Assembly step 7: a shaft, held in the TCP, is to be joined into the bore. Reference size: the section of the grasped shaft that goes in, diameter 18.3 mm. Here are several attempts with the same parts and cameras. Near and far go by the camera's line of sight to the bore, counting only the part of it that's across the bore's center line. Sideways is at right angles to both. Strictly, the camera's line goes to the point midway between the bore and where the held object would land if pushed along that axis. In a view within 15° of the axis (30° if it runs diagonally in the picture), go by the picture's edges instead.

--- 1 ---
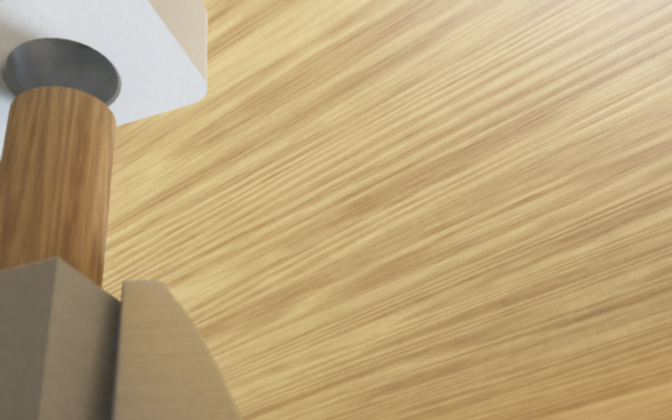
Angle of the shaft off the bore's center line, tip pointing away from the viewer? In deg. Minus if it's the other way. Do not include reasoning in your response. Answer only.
-1.7
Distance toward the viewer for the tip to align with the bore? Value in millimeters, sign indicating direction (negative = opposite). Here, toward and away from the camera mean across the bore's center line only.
3

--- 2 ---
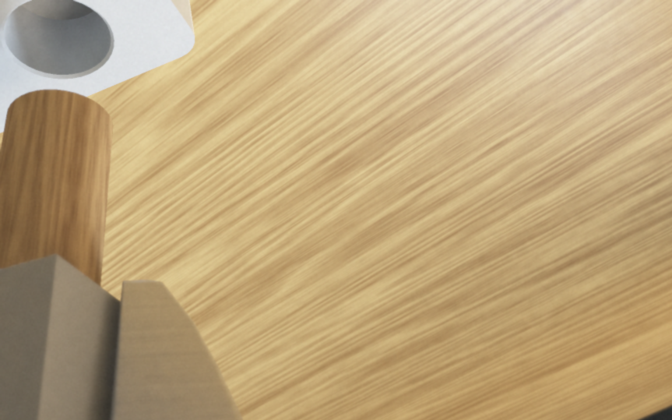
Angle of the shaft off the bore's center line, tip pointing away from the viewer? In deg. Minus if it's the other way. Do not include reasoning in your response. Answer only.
-4.1
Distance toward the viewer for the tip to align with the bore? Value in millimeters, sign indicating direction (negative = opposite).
2

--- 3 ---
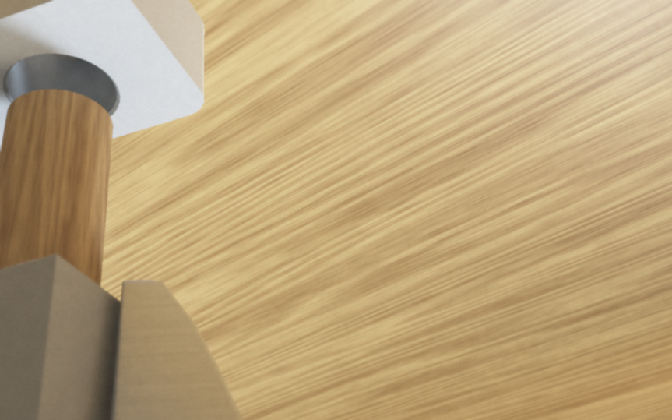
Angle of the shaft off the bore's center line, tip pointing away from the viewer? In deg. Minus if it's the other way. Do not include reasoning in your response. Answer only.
0.2

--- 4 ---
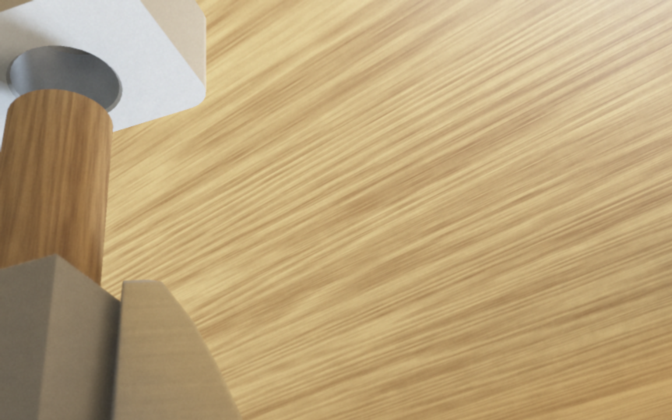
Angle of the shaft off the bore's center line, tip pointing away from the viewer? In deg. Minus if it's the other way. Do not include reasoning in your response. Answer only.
0.0
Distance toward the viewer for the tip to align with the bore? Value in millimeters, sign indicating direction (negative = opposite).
0
